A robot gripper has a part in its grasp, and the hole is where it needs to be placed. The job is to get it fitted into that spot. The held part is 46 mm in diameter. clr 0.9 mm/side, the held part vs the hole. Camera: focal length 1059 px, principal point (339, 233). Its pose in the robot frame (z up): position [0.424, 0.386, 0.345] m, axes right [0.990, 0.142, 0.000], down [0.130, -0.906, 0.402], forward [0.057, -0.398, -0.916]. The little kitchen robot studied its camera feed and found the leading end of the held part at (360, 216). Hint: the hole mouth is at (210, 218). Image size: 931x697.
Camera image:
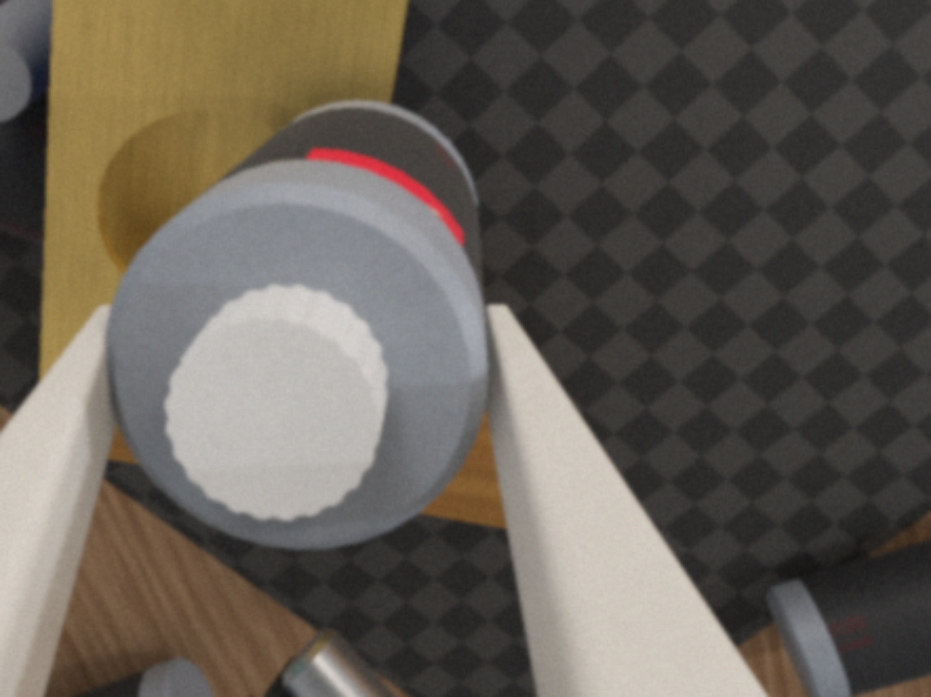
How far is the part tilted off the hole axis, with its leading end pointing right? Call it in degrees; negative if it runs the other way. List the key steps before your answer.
Leading end at (360, 216)
50 mm back along its center line: (329, 287)
If it were straight, that would be at (366, 341)
The difference has a component of 44.5 px left
At about 6.54 px/mm, that's 44.5 / 6.54 = 6.8 mm
Its tail end leans asin(6.8 / 50) = 8° that way, so its leading end points right
Final answer: 8

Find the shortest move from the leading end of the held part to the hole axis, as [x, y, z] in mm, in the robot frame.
[-30.0, -10.4, 0.0]

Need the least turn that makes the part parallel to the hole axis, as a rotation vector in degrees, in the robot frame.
[9, 8, 0]

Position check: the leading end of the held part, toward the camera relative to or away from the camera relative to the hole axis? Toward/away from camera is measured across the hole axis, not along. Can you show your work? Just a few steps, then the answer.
Leading end at (360, 216), hole at (210, 218)
Gap along the axis ≈ 13.0 mm
Pushed straight in, it lands at (359, 192)
Its miss has a component of 45.1 px toward the camera
Scale that way ≈ 4.42 px/mm
Offset = 45.1 / 4.42 = 10.2 mm
Final answer: Toward

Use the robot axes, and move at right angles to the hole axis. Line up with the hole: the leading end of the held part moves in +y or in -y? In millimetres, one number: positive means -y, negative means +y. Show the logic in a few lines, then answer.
Move right ≈ -30.1 mm, along [1.00, 0.01, 0.00]
Move away from the camera ≈ 10.2 mm, along [0.01, -1.00, 0.00]
y: -30.1 × 0.01 + 10.2 × -1.0 = -10.5 mm
Final answer: 10.5

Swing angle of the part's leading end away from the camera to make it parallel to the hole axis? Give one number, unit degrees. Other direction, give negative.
-9

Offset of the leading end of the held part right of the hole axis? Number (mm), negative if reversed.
30.1

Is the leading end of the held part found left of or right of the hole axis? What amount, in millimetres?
Right, 30.1 mm
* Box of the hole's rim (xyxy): [97, 110, 324, 318]
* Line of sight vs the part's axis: 14°
